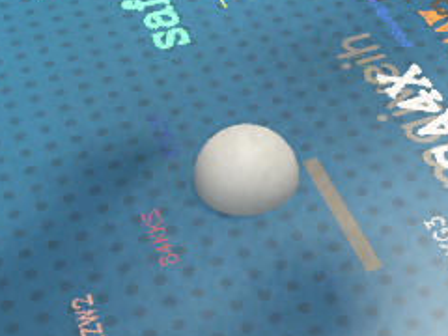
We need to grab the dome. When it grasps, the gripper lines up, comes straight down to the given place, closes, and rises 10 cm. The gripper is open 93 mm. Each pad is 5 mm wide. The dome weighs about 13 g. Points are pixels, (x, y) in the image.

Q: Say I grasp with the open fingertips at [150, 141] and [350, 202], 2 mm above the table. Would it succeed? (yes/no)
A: yes
